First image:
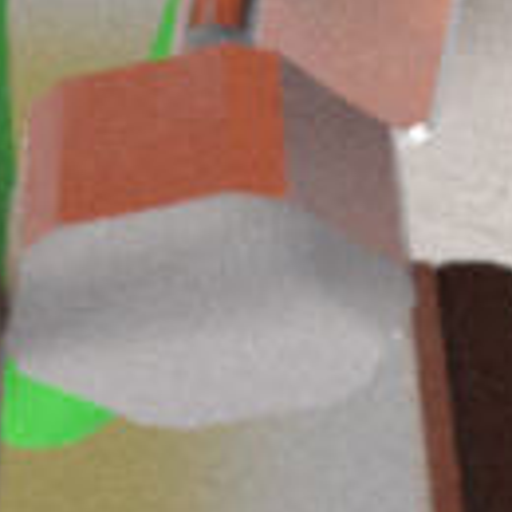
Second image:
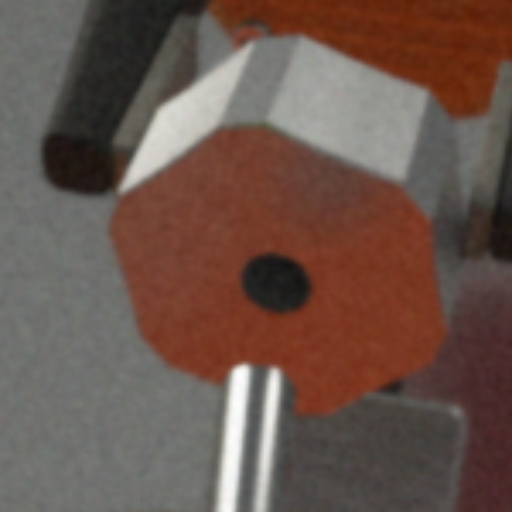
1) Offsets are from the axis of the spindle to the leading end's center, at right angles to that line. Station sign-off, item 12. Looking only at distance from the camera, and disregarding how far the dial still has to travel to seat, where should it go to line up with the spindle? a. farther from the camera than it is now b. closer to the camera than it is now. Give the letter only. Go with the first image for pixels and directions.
a
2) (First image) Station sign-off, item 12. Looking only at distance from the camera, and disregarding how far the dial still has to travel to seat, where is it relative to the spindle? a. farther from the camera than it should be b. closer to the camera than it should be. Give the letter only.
b
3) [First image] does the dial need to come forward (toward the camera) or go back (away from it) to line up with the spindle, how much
back, 1 mm
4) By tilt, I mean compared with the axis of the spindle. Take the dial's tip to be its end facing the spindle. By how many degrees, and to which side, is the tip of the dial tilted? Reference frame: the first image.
8.0° to the left
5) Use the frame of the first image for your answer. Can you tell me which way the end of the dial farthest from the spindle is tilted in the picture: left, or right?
Right
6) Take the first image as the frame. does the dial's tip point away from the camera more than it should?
yes
